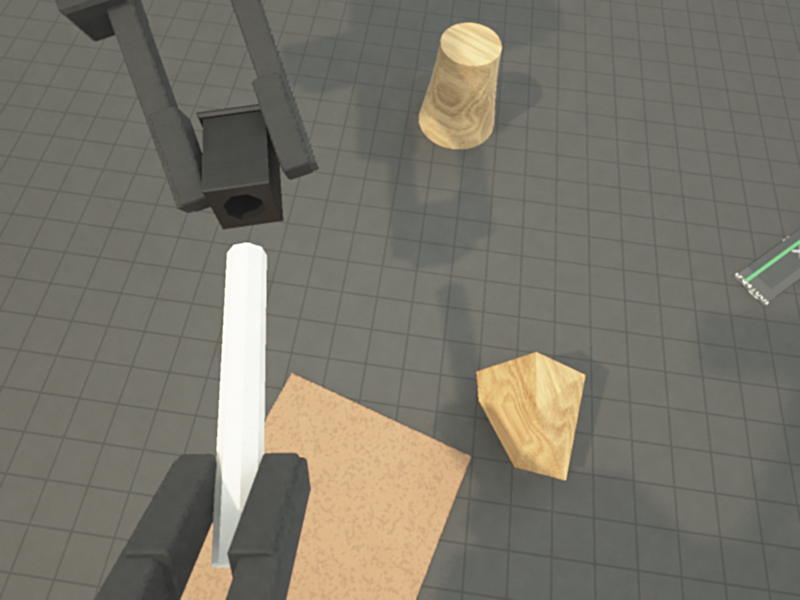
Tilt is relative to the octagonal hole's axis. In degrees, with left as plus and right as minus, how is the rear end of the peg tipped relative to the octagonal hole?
+2.8°
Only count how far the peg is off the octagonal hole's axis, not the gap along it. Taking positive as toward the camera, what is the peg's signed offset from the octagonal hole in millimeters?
-1.4 mm
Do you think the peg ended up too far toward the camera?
No
